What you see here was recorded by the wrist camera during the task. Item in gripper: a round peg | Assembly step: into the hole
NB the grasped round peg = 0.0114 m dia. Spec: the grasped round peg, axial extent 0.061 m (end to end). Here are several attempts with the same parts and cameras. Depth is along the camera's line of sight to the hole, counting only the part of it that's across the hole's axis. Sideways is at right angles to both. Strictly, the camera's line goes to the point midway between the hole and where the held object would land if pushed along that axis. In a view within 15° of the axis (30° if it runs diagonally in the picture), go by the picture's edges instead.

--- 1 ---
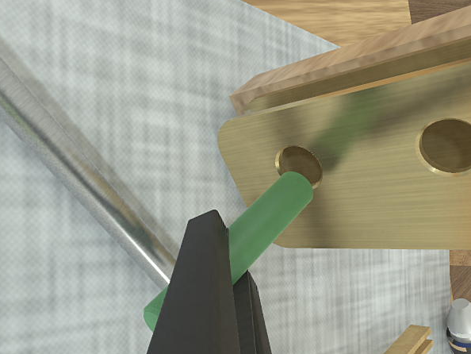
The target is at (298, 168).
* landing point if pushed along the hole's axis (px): (309, 172)

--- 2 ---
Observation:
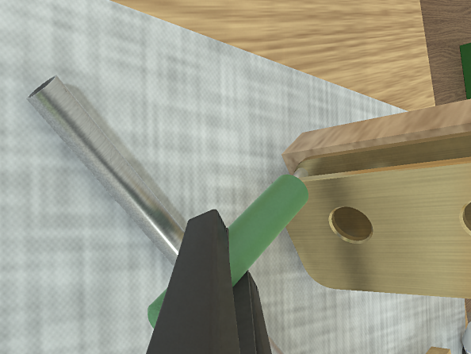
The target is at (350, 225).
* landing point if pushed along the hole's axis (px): (325, 151)

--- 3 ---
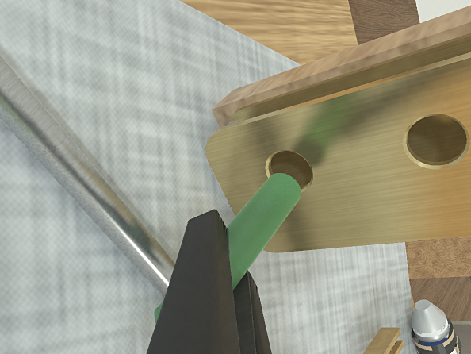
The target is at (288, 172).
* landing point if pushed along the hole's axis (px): (296, 170)

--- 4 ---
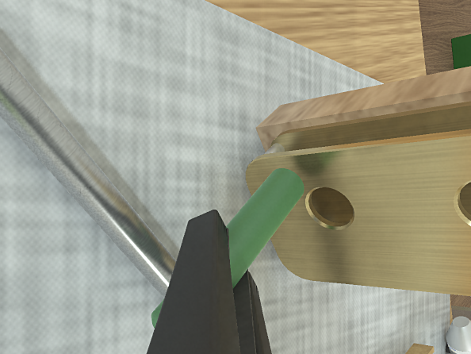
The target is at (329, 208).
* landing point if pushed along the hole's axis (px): (297, 171)

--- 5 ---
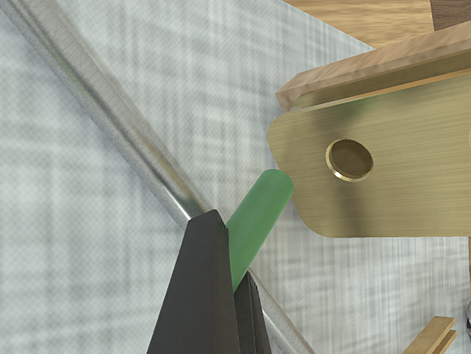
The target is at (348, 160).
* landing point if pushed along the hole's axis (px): (313, 144)

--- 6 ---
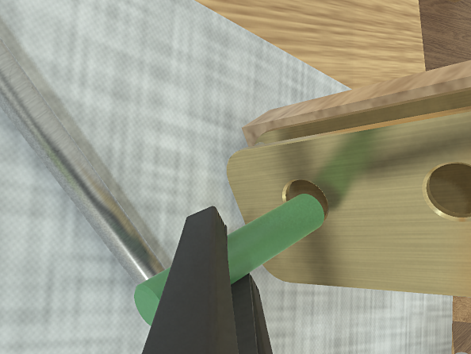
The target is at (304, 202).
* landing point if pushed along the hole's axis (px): (316, 204)

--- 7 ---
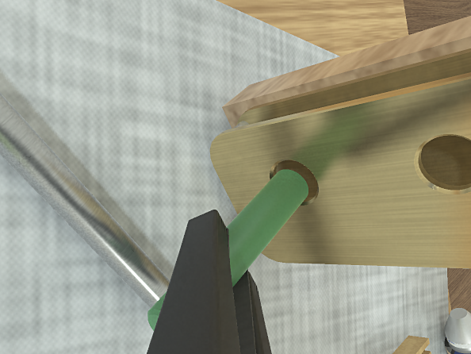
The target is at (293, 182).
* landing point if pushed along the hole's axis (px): (293, 182)

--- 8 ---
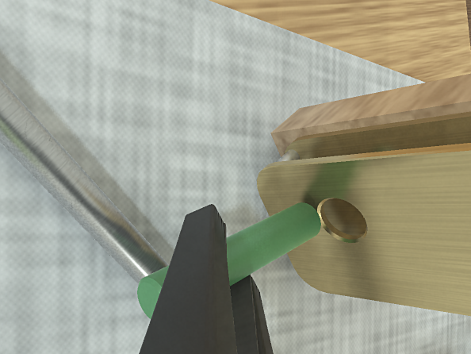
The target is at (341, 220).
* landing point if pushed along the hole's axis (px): (311, 214)
